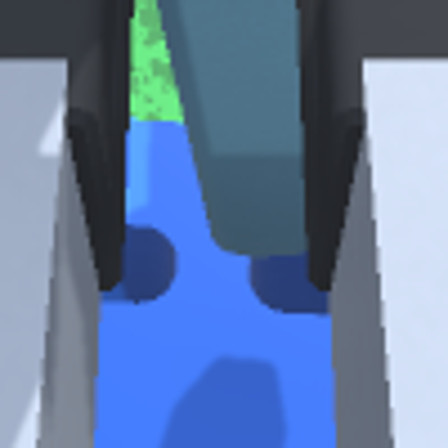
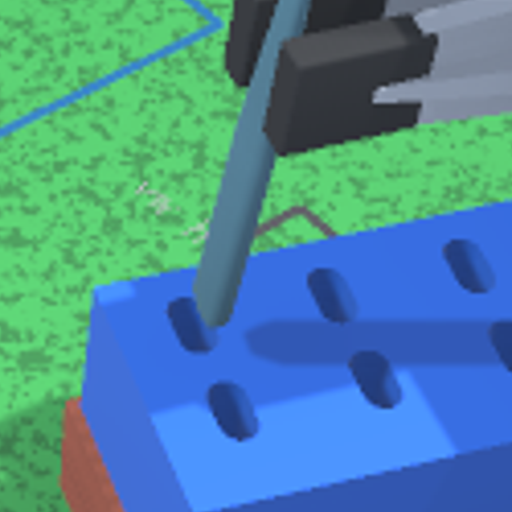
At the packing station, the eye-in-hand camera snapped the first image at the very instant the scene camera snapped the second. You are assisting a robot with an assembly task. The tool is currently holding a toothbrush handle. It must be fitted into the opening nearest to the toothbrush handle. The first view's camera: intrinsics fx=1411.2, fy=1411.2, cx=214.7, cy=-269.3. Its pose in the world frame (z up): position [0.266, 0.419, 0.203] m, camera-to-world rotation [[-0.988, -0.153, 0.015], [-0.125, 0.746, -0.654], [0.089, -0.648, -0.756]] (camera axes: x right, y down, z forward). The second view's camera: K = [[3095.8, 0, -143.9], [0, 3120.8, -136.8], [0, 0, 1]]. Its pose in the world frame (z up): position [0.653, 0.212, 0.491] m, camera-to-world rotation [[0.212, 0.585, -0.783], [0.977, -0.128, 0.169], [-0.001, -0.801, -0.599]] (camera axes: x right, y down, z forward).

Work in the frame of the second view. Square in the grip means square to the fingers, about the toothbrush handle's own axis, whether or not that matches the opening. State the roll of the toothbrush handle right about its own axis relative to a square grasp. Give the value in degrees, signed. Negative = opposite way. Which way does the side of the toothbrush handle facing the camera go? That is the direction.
1
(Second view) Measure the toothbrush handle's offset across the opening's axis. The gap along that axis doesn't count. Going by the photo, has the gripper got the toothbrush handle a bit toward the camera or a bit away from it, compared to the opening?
A bit toward the camera, 4.4 mm.
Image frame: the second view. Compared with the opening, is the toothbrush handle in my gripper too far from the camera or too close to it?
It's too close to the camera.
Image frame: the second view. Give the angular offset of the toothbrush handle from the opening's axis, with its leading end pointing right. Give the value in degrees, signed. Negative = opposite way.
-4
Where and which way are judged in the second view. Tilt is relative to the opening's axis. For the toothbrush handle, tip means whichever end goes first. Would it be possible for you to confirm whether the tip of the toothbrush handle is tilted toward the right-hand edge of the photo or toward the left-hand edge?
It is tilted toward the left-hand edge.
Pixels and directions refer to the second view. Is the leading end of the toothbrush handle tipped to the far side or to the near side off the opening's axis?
Far side
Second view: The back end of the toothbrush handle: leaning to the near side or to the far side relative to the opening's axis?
Near side
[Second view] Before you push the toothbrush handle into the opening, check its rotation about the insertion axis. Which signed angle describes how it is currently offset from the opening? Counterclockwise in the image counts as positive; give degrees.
+4°
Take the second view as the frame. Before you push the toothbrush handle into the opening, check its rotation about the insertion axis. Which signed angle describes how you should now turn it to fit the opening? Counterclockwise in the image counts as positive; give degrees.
-4°
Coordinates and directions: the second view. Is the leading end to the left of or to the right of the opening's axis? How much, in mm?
Right, 2.6 mm
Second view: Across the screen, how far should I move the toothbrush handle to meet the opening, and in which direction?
2.6 mm to the left
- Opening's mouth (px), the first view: [319, 274]
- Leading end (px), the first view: [270, 241]
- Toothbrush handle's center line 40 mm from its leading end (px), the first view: [244, 57]
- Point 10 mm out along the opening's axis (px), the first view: [325, 236]
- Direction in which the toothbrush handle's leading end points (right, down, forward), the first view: [0.08, 0.62, 0.78]
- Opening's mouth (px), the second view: [192, 325]
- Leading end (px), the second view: [208, 315]
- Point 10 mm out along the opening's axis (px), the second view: [197, 290]
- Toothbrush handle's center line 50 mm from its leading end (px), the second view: [254, 146]
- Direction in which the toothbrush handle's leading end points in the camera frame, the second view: [-0.09, 0.70, 0.71]
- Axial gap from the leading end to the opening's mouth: 8.7 mm
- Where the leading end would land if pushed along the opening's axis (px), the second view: [203, 345]
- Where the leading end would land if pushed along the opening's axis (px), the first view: [267, 274]
